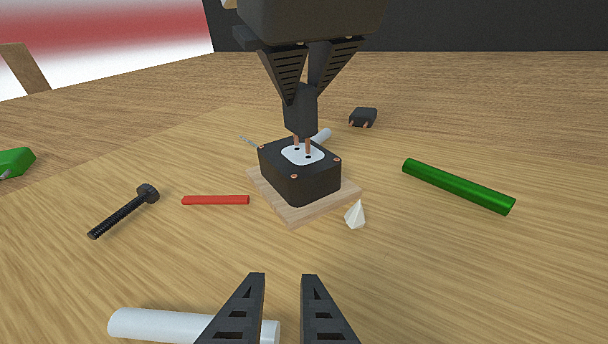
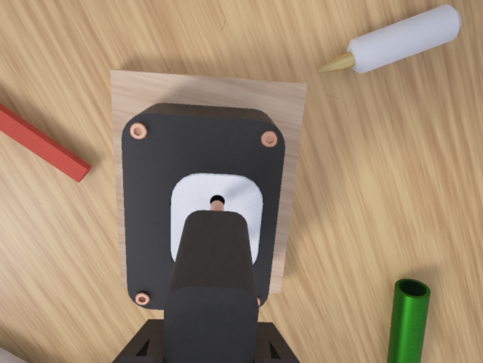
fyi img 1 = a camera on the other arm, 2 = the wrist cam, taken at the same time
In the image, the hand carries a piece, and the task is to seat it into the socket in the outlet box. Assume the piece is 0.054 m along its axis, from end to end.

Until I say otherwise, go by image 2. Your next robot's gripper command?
It's lined up and straight, so guide it straight in.
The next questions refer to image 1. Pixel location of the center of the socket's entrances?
(302, 152)
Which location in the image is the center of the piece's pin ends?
(302, 148)
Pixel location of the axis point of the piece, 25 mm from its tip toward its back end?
(300, 121)
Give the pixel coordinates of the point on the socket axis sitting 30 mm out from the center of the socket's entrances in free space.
(300, 120)
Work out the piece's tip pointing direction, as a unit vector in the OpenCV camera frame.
[0.06, 0.83, 0.56]
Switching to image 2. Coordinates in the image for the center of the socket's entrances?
(216, 227)
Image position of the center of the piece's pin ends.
(215, 232)
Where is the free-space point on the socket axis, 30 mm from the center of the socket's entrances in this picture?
(213, 279)
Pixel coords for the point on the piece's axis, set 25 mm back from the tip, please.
(213, 277)
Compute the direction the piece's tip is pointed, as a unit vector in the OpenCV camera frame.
[-0.04, -0.33, 0.94]
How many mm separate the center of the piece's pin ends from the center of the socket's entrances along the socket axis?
4 mm
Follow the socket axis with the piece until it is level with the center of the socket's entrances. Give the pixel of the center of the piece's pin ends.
(216, 227)
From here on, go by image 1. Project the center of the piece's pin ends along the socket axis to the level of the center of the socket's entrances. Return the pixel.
(302, 152)
